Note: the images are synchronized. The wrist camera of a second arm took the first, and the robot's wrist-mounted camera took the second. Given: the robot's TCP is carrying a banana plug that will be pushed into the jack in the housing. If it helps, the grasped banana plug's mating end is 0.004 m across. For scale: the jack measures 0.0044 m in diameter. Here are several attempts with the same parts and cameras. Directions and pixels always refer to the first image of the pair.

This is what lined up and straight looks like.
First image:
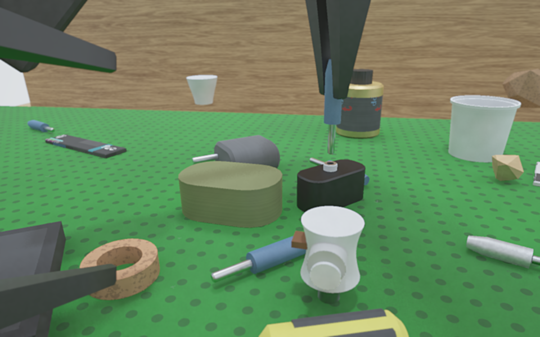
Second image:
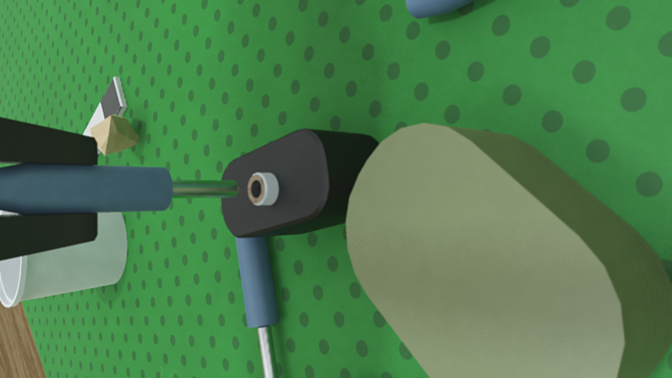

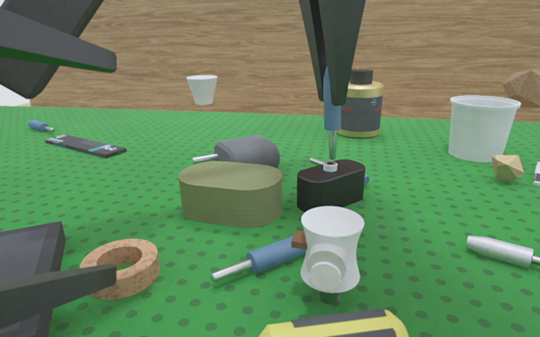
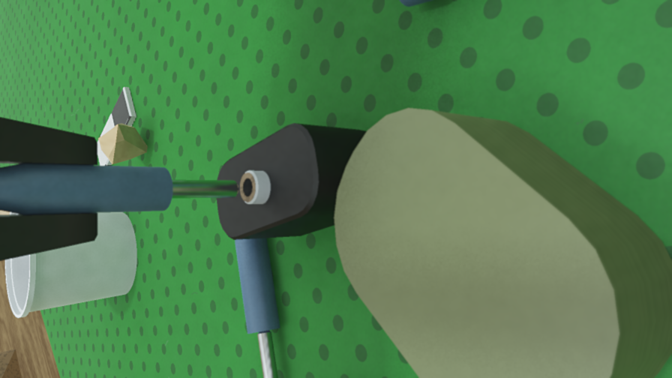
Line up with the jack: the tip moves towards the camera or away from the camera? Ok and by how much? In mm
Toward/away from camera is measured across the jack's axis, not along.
1.1 mm towards

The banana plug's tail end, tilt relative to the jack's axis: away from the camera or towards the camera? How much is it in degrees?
1° towards
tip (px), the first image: (332, 158)

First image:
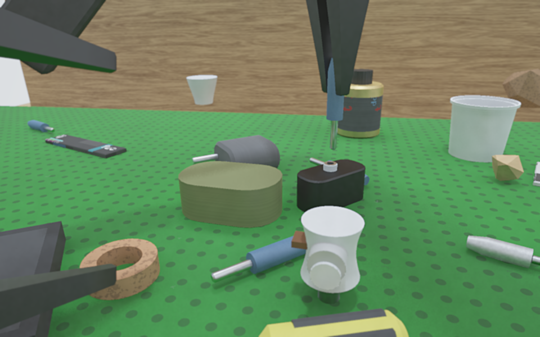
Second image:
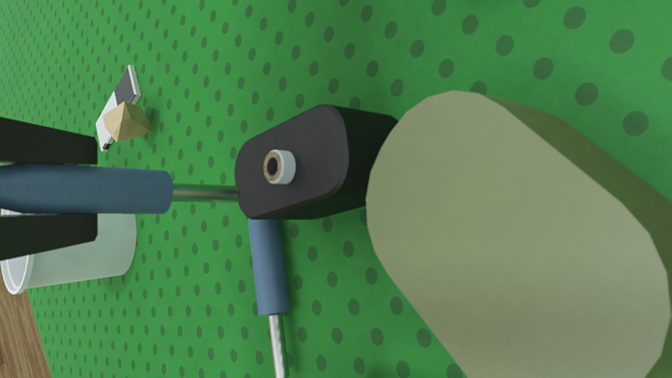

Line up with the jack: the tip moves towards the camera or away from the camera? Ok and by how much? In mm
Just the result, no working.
8.6 mm towards

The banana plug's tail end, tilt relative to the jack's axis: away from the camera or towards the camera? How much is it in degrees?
0°
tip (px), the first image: (333, 148)

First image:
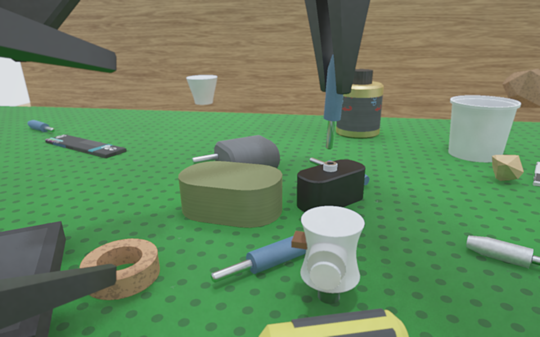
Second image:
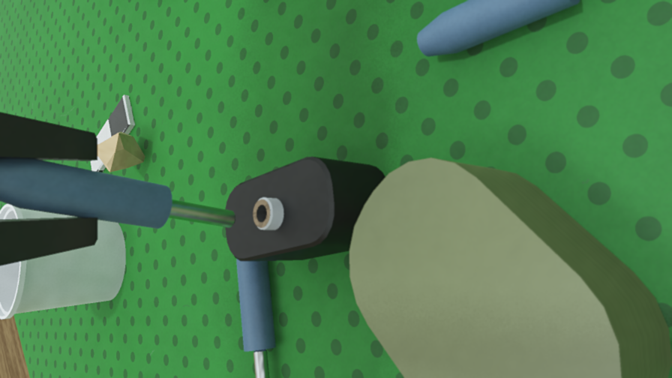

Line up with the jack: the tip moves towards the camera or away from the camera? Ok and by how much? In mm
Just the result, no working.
1.3 mm towards

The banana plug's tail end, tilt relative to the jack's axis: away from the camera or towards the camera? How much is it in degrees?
6° towards
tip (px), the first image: (328, 148)

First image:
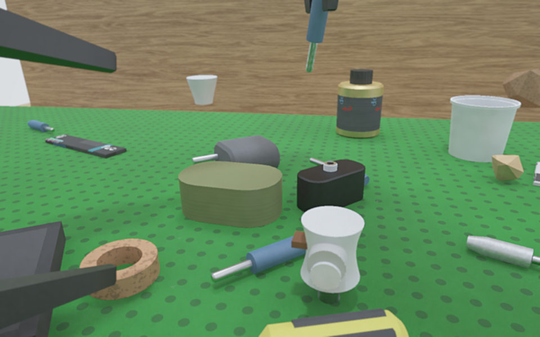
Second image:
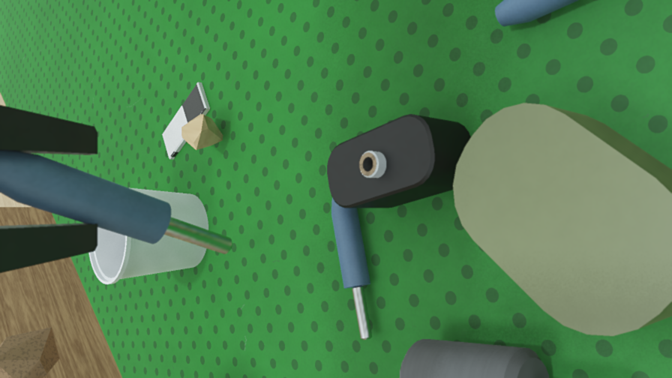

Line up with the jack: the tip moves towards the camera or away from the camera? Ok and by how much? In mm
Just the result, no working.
17.0 mm towards

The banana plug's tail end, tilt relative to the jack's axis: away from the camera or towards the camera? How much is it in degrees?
16° towards
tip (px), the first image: (308, 71)

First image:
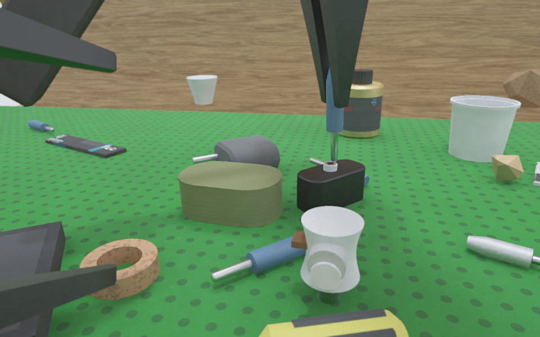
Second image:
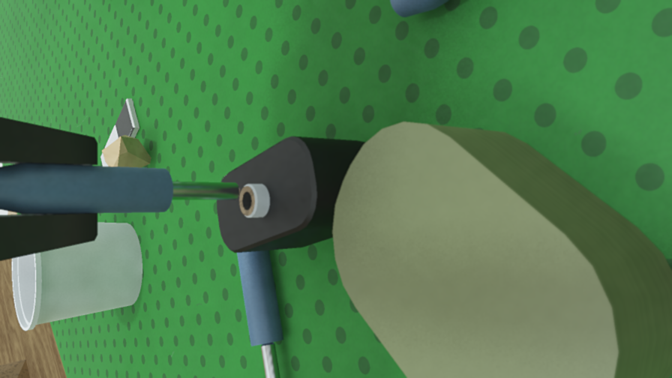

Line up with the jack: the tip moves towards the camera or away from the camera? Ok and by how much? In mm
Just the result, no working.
1.3 mm away

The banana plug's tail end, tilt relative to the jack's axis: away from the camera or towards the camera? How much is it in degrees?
2° towards
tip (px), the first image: (334, 160)
